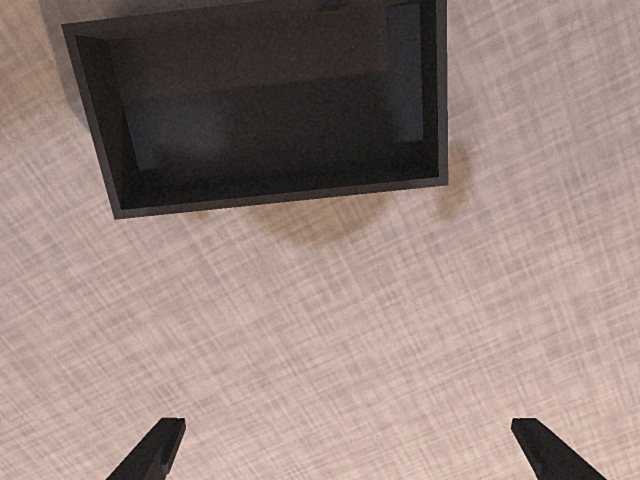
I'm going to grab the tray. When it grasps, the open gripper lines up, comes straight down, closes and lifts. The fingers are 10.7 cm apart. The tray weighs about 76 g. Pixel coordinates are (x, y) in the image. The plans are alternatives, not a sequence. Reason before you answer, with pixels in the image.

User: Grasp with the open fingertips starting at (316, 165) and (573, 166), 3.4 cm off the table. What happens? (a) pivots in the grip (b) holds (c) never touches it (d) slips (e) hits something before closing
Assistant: Way in: clear.
Between the pads: nothing. They close 0.2 cm short of it.
Answer: c

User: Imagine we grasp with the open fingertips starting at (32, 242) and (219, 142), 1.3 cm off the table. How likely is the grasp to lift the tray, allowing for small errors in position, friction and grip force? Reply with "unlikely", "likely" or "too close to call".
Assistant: Way in: clear.
The fingers overlap it by 1.9 cm from their tips.
Width at the pads: 0.5 cm
Once gripped, the pads press on it about 20° from head-on.
Weight: about 76 g
Center of mass: (271, 106), 7.7 cm horizontally from the middle of where it's gripped
The pads can hold that.
Answer: likely

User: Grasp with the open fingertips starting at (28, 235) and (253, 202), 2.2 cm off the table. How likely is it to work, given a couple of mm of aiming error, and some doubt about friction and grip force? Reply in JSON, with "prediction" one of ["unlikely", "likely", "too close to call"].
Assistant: Way in: a finger hits the tray at (253, 205).
Answer: {"prediction": "unlikely"}
